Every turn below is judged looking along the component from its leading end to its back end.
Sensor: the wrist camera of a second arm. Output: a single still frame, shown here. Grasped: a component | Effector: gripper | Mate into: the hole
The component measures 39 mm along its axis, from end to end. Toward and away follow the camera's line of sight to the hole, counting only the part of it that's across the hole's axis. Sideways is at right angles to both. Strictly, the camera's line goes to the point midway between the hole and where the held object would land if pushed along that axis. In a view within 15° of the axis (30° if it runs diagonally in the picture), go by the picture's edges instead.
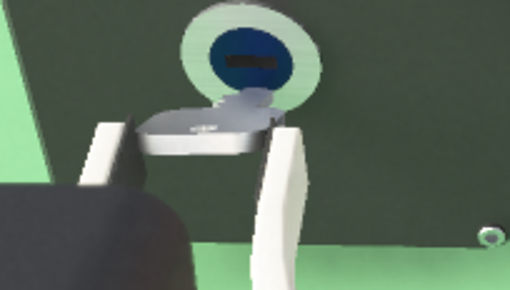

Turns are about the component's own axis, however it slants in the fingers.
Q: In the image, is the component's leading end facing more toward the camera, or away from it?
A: Away

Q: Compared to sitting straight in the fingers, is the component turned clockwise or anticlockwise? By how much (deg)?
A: Clockwise, 2.9°
